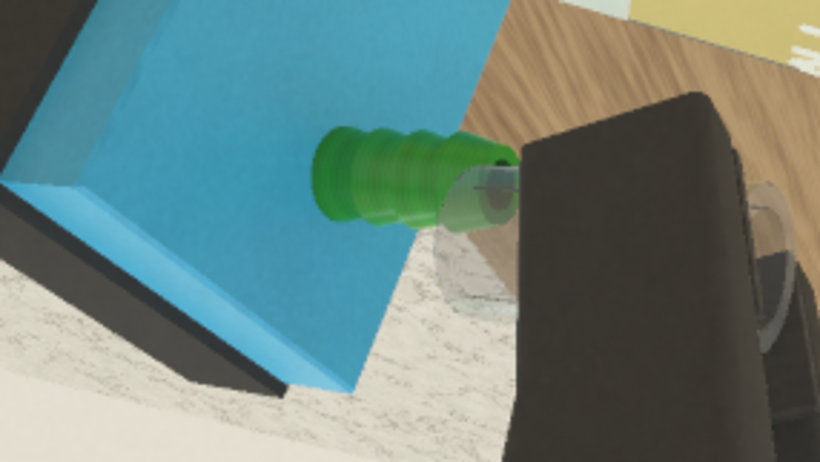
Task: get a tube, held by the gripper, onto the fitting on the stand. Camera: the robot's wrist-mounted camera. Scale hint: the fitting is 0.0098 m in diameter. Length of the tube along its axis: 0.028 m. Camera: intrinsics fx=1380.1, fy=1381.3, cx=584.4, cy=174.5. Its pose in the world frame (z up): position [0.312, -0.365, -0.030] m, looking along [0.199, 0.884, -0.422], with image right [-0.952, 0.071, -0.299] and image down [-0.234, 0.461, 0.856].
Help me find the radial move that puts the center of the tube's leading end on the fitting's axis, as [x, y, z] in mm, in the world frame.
[-0.2, 0.4, -6.3]
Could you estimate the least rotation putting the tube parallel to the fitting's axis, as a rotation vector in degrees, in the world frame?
[0, 0, 0]
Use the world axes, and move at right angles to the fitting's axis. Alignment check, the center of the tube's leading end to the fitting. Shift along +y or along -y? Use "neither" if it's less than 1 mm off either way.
neither
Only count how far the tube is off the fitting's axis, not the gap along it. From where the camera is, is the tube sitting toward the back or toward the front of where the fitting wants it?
front
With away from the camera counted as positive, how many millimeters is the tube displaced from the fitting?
-3 mm
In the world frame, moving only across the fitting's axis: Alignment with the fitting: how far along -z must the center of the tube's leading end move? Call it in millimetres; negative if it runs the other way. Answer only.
6
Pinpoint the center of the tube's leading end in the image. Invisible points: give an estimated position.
(477, 242)
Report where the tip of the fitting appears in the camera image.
(501, 185)
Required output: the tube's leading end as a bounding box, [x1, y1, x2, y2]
[431, 165, 519, 318]
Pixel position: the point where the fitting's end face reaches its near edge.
(478, 182)
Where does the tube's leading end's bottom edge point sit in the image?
(471, 319)
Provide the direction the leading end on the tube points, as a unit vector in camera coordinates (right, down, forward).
[-0.86, -0.05, 0.50]
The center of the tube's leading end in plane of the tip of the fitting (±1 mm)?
Yes
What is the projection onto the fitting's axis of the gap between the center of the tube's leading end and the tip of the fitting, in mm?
0
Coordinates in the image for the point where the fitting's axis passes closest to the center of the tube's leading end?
(502, 185)
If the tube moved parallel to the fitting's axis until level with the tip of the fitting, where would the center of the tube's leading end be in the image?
(476, 241)
